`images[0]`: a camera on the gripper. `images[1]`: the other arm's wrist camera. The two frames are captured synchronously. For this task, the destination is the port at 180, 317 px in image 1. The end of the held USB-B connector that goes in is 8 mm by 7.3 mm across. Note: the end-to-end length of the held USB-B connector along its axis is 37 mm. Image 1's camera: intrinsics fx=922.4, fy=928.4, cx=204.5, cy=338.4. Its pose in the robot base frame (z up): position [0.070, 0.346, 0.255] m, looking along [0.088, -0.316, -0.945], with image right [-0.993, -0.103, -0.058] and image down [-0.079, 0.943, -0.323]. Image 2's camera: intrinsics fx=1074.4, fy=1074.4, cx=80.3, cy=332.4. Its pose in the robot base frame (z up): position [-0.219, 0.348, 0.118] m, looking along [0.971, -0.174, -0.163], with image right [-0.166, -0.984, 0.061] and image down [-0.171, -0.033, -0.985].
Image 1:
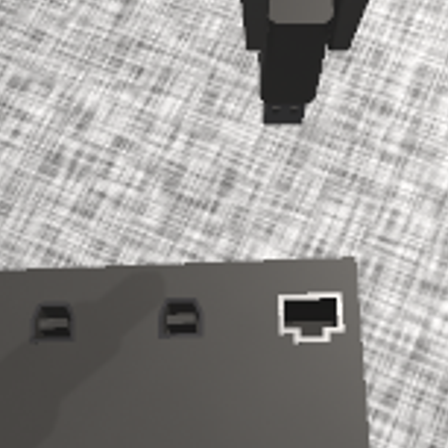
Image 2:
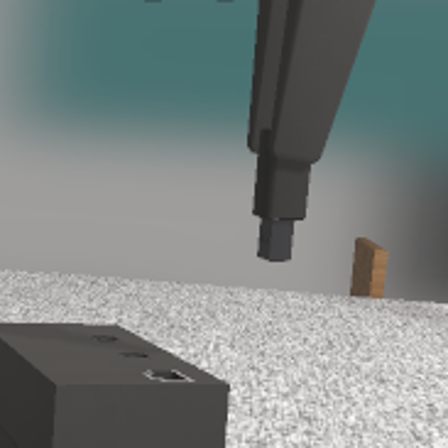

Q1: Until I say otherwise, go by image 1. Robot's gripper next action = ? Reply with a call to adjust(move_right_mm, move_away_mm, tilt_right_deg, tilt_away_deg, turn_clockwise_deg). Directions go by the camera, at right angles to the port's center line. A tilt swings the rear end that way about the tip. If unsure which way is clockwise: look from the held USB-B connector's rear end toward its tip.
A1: adjust(-25.0, -30.7, -3, 1, -1)
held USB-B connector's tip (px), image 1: [282, 110]
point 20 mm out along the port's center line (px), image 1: [172, 284]
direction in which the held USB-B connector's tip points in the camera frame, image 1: [0.00, 0.30, 0.95]
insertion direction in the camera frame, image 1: [0.06, 0.32, 0.94]
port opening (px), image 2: [134, 355]
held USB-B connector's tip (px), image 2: [274, 259]
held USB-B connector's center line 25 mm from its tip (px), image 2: [283, 171]
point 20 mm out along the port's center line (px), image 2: [139, 290]
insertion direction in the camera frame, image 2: [-0.06, 0.98, 0.16]
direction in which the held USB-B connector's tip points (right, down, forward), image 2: [-0.06, 0.97, 0.22]
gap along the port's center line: 33 mm
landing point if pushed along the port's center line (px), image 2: [264, 371]
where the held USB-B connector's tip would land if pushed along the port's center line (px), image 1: [279, 187]

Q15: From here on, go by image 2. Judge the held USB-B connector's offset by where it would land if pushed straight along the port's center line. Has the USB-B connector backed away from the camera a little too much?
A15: No
